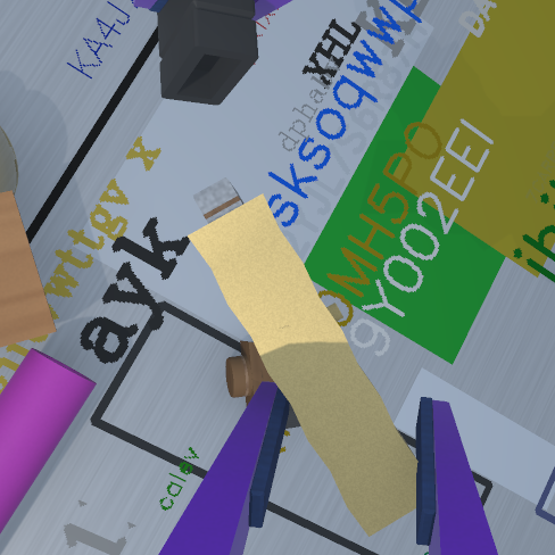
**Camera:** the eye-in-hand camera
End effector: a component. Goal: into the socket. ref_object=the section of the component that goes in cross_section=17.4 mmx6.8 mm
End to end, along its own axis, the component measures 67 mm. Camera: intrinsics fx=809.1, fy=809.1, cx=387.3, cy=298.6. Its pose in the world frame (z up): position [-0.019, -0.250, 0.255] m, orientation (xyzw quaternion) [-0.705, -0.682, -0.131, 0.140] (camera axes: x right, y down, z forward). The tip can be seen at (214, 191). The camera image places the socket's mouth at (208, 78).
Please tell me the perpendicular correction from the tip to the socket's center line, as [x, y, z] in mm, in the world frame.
[0.0, 0.0, 0.1]
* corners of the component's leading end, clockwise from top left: (193, 195), (225, 177), (234, 188), (205, 204)
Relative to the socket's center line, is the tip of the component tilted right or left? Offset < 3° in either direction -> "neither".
left
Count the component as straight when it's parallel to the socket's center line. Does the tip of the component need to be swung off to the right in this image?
Yes.
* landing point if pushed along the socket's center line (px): (207, 78)
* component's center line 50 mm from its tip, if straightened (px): (231, 468)
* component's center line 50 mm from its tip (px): (351, 424)
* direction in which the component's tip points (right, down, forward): [-0.50, -0.87, -0.06]
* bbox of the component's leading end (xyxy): [193, 177, 234, 204]
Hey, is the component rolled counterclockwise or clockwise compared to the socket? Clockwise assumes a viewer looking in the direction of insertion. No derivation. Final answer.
counterclockwise
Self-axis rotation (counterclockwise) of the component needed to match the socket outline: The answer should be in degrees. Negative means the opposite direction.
-28
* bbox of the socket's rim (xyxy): [176, 54, 242, 99]
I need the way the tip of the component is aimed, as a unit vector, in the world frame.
[-0.88, -0.46, -0.11]
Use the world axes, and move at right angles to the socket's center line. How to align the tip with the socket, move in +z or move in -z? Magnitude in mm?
0 mm
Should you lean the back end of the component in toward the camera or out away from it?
toward
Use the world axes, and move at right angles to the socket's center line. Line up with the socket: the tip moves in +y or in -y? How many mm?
0 mm
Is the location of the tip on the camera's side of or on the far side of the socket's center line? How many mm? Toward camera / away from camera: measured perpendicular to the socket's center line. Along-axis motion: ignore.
0 mm
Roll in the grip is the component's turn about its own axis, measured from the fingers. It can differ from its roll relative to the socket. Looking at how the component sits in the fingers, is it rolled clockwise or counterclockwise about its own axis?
clockwise
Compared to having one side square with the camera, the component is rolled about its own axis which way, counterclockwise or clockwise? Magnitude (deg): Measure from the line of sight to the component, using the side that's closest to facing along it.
counterclockwise, 2°
